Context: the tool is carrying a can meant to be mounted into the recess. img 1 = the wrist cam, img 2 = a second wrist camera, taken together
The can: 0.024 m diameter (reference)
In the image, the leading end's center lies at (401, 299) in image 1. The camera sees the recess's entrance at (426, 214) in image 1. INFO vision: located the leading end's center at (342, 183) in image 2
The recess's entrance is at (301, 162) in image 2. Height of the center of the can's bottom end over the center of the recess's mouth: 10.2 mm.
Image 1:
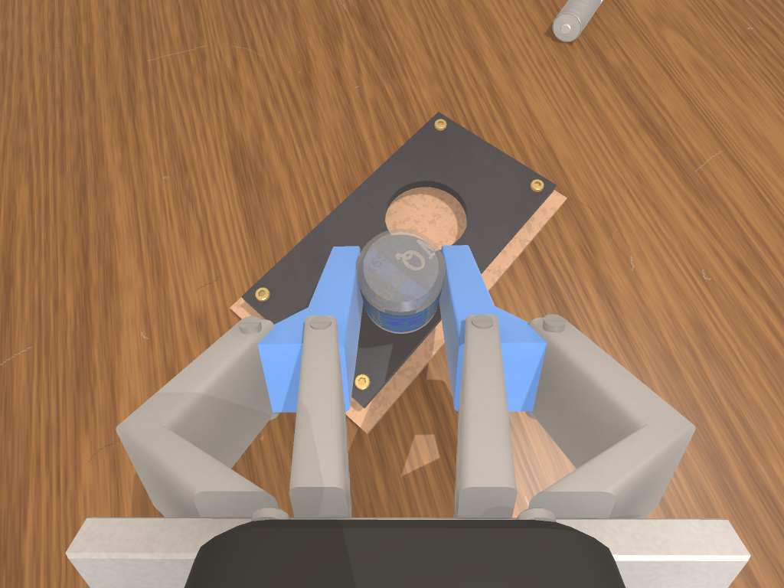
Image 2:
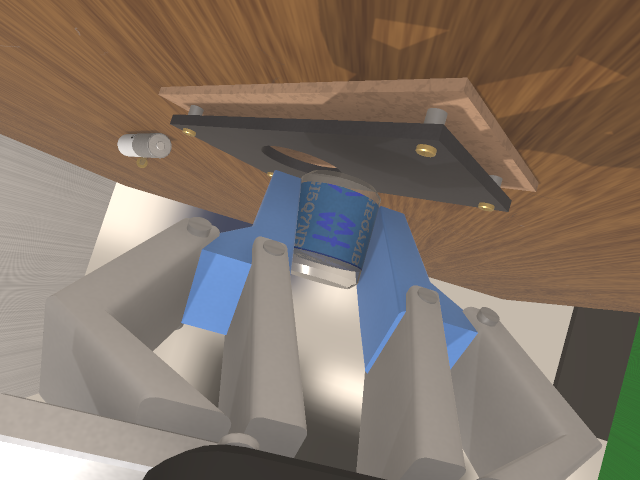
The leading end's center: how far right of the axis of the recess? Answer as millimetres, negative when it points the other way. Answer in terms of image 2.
14.9

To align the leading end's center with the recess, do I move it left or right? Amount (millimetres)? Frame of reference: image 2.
Left, 14.9 mm

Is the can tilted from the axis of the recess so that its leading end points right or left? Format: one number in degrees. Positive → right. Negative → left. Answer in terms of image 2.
-0.7

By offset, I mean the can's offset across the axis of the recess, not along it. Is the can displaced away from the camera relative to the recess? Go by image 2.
No

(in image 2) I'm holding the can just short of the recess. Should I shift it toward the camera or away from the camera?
I should shift it away from the camera.
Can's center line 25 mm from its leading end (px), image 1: (400, 271)
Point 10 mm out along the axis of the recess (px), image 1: (427, 199)
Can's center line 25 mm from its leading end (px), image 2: (319, 265)
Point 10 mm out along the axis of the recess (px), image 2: (293, 188)
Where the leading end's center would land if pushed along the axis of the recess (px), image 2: (352, 150)
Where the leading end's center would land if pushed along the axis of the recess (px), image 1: (401, 310)

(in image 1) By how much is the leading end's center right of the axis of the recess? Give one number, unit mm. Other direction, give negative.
-7.3

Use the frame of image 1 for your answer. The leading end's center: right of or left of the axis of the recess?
Left
